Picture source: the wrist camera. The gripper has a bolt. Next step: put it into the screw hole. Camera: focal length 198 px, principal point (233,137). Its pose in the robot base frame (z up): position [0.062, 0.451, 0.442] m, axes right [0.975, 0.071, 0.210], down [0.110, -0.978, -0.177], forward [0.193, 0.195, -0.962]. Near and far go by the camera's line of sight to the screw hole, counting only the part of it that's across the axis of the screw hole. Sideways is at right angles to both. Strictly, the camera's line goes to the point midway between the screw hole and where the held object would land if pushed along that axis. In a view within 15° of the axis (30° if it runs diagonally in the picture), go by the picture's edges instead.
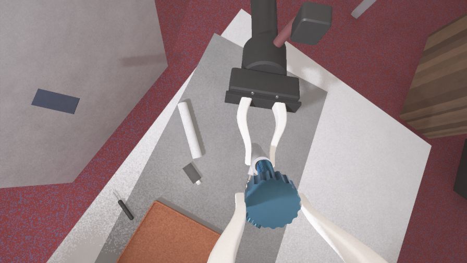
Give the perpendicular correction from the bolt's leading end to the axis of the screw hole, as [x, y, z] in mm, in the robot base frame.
[3.5, -8.4, -3.2]

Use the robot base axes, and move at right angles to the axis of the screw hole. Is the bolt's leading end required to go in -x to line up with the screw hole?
No

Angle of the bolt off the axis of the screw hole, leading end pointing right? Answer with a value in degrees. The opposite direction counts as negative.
+6

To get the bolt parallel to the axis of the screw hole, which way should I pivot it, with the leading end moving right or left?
Left

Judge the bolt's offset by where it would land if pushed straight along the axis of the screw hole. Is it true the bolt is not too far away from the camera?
Yes

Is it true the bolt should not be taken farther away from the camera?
No

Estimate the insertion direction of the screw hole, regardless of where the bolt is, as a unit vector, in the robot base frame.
[0.12, 0.40, -0.91]
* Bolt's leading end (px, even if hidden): (264,166)
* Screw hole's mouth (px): (261,166)
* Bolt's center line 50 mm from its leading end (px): (269,188)
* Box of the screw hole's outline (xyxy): [255, 159, 268, 172]
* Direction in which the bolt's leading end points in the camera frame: [0.08, -0.22, 0.97]

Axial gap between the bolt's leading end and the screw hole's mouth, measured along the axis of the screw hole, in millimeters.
Hard to tell at this size: probably 19 to 44 mm. A closer look would help.
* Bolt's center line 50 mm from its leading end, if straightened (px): (277,188)
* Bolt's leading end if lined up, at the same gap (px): (266,174)
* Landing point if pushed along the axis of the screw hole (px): (260,158)
